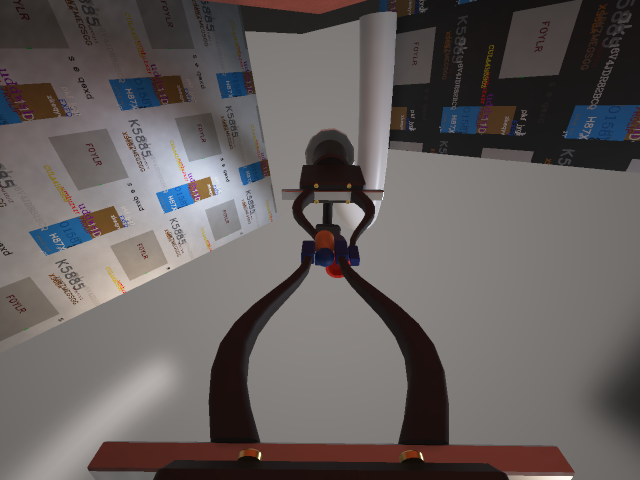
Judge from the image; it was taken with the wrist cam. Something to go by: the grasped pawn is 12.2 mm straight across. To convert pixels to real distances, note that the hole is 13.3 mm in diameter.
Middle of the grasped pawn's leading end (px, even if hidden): [324, 238]
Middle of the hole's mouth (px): [338, 267]
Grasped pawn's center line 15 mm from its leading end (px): [324, 249]
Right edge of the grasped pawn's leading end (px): [333, 238]
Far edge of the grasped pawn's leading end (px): [325, 246]
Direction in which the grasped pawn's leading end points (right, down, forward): [0.01, -0.47, 0.88]
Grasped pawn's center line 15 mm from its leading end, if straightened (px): [324, 249]
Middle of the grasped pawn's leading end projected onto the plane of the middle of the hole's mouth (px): [324, 237]
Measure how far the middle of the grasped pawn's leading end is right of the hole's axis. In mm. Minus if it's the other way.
-7.7
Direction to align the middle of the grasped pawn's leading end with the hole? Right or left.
Right
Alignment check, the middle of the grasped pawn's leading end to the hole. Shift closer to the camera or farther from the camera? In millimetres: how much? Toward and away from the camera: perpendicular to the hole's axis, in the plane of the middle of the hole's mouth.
23.9 mm farther
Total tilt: 0°
